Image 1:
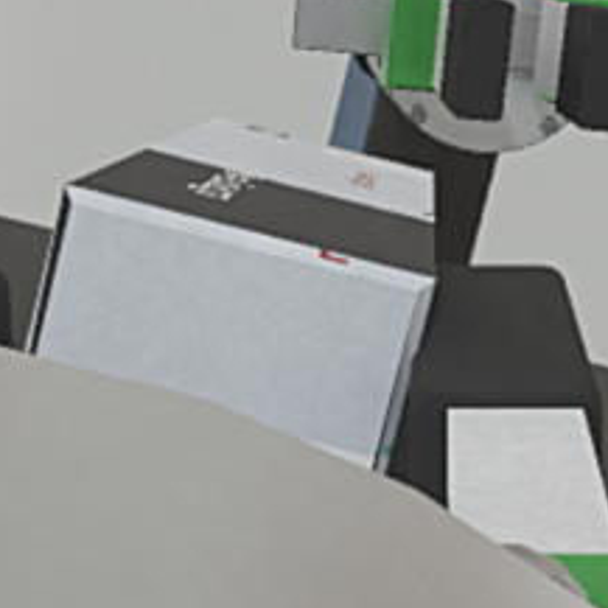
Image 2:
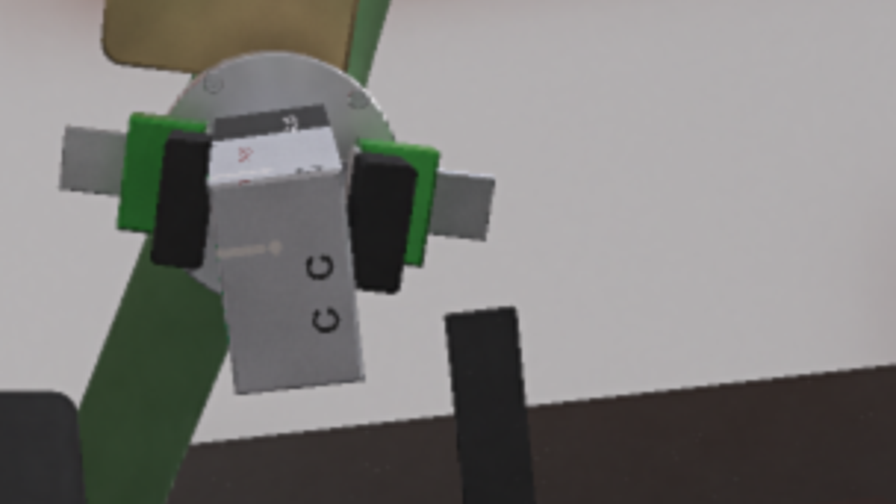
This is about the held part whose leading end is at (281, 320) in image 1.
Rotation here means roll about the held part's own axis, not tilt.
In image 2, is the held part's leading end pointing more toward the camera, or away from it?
toward
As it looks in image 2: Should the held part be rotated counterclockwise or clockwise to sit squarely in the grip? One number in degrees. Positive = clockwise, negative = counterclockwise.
14.6
